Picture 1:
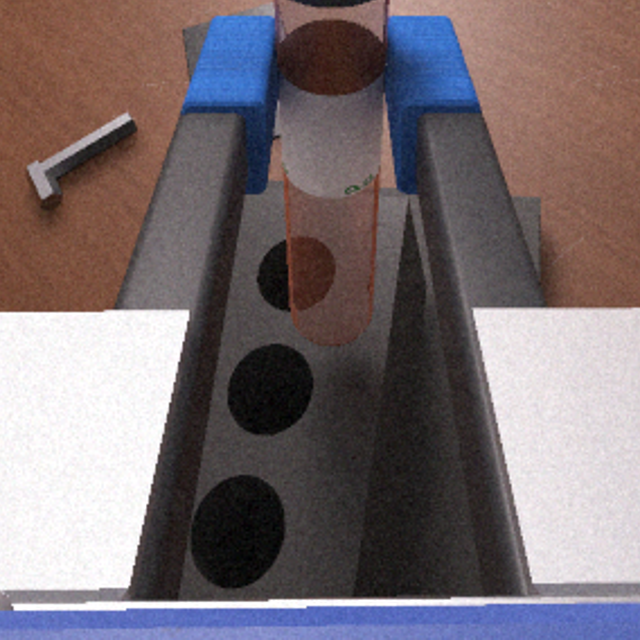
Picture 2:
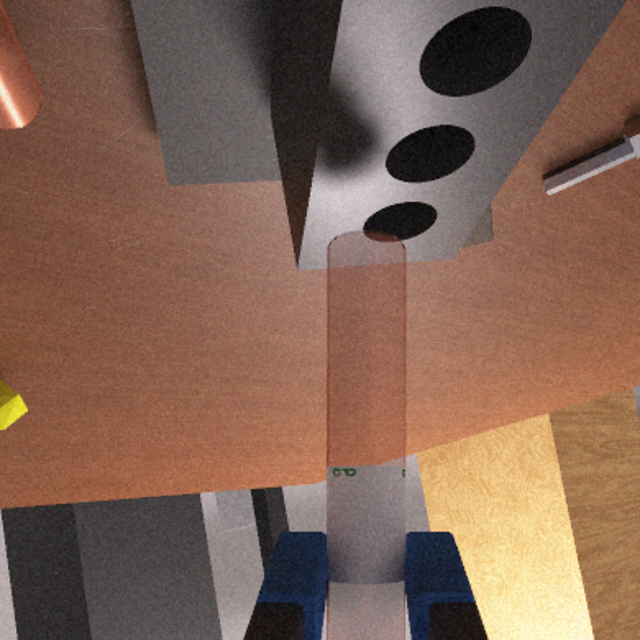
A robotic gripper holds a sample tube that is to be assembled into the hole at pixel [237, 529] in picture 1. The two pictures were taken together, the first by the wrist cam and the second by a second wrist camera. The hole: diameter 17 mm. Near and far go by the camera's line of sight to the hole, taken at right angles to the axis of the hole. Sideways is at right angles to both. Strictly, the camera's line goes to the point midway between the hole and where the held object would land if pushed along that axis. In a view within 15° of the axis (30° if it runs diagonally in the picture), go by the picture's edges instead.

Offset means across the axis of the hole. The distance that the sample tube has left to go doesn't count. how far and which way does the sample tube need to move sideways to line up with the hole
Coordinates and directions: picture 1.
33 mm left

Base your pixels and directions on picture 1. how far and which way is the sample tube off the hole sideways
33 mm right

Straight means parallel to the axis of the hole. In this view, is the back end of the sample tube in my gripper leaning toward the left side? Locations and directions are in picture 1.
No

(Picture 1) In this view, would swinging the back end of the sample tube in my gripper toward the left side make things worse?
No

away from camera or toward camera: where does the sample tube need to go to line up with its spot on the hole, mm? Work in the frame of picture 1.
toward camera, 18 mm
